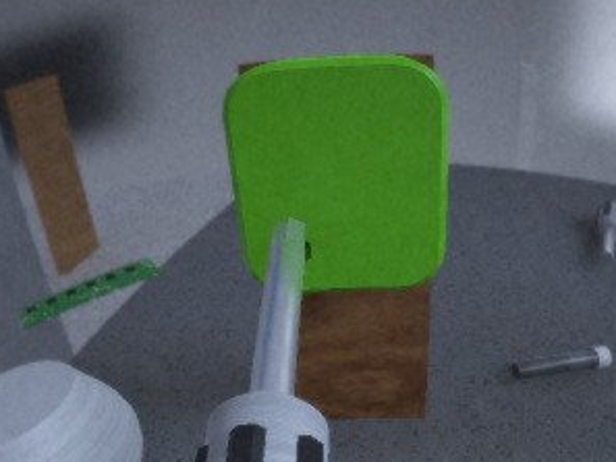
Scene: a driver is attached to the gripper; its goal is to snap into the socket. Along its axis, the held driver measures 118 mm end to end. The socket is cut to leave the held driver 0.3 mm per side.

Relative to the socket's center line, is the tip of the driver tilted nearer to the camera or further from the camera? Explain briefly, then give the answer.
If it were straight, the driver would be seen about 19° from end-on
It's seen about 34° from end-on
Its tail end leans 34 - 19 = 15° further from the camera, so its tip points nearer to the camera
Answer: nearer

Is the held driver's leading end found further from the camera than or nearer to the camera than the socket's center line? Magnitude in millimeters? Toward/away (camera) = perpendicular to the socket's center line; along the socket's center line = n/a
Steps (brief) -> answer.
Tip at (290, 229), socket at (296, 251)
Gap along the axis ≈ 9.5 mm
Pushed straight in, it lands at (293, 217)
Its miss has a component of 32.1 px nearer to the camera
Scale that way ≈ 3.55 px/mm
Offset = 32.1 / 3.55 = 9.0 mm
Answer: nearer, 9.0 mm

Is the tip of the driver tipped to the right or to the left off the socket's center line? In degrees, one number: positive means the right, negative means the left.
-5

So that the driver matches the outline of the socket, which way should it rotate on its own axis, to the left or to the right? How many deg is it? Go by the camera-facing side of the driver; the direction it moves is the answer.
left, 2 degrees

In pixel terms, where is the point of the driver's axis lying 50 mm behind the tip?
(272, 380)

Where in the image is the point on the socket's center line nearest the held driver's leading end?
(293, 264)

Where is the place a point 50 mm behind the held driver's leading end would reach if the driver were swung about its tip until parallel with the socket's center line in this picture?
(263, 323)

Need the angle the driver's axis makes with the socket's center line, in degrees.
15 degrees

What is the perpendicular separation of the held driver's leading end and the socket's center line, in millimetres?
9.5 mm
